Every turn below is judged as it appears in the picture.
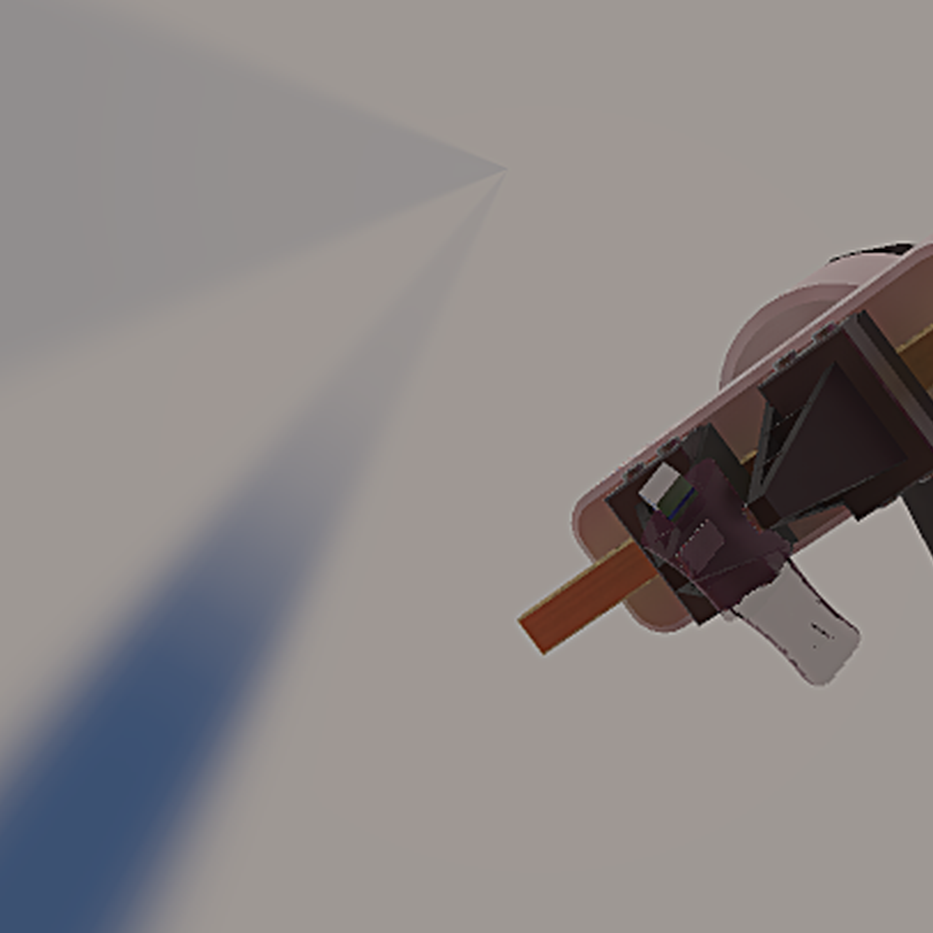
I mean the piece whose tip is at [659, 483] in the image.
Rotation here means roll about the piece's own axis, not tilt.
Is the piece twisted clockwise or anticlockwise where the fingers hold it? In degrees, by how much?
27° anticlockwise
